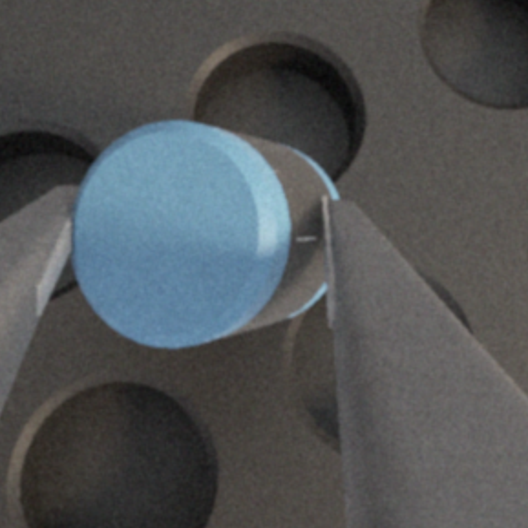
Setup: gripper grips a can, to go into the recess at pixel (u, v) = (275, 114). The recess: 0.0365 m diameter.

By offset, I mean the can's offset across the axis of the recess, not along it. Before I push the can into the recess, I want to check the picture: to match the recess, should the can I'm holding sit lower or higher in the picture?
higher

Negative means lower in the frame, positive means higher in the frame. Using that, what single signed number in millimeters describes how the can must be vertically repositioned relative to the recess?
+29.4 mm

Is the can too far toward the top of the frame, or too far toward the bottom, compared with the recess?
Too far toward the bottom

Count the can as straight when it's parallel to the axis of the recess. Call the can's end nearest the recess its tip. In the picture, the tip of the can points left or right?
right

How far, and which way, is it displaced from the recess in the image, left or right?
2.6 mm left

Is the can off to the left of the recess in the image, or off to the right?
It's off to the left.

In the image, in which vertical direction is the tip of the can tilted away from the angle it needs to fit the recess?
Up
